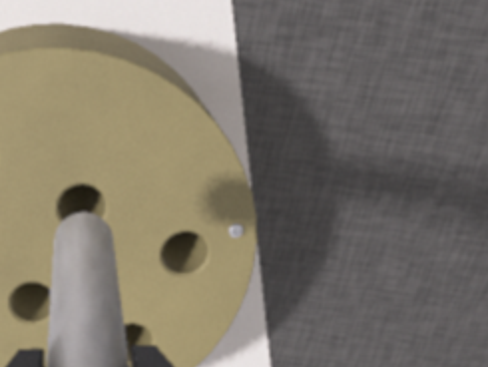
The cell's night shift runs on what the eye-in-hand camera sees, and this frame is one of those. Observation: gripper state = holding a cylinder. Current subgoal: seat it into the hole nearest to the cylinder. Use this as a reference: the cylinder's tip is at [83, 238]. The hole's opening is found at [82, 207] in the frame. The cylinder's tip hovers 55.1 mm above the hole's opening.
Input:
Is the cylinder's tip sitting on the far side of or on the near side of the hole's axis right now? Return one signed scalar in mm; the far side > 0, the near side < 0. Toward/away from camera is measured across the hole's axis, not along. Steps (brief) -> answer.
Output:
Leading end at [83, 238], hole at [82, 207]
Gap along the axis ≈ 55.1 mm
Pushed straight in, it lands at [76, 175]
Its miss has a component of 32.7 px to the near side
Scale that way ≈ 2.74 px/mm
Offset = 32.7 / 2.74 = 11.9 mm
Final answer: -11.9
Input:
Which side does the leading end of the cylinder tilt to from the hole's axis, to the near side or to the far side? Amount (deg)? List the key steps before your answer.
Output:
Leading end at [83, 238]
50 mm back along its center line: [86, 319]
If it were straight, that would be at [93, 325]
The difference has a component of 7.0 px to the near side
At about 3.84 px/mm, that's 7.0 / 3.84 = 1.8 mm
Its rear end leans asin(1.8 / 50) = 2° that way, so its leading end points to the far side
Final answer: 2° to the far side
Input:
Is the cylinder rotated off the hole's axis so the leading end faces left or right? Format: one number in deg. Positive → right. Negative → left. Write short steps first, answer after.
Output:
Leading end at [83, 238]
50 mm back along its center line: [86, 319]
If it were straight, that would be at [93, 325]
The difference has a component of 6.1 px left
At about 4.41 px/mm, that's 6.1 / 4.41 = 1.4 mm
Its rear end leans asin(1.4 / 50) = 2° that way, so its leading end points right
Final answer: 2
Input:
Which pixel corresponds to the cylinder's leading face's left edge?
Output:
[60, 241]
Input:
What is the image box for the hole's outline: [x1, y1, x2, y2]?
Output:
[58, 184, 105, 230]
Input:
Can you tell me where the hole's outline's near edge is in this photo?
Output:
[79, 185]
